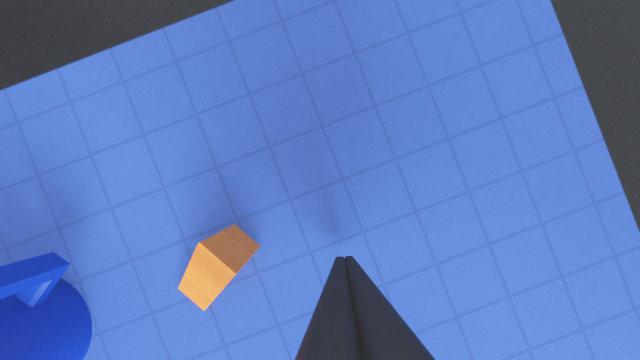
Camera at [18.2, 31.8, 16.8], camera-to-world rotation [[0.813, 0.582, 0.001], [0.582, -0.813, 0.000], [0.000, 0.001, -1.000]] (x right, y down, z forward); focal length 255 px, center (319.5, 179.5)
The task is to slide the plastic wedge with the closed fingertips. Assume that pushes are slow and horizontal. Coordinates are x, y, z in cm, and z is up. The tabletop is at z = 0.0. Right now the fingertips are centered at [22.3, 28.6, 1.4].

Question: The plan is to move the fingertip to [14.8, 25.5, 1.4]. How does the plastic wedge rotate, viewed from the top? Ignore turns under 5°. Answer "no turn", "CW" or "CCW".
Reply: CCW

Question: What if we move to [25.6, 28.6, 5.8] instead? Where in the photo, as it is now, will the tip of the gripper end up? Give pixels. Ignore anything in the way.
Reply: [416, 339]
